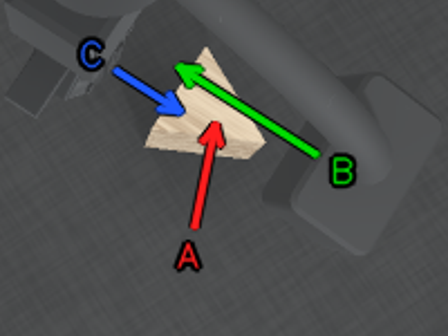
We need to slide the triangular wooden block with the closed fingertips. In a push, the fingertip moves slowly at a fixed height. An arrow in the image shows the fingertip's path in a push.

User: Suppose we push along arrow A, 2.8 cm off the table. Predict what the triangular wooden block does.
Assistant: It slides, and turns counterclockwise by about 30° (seen from above).
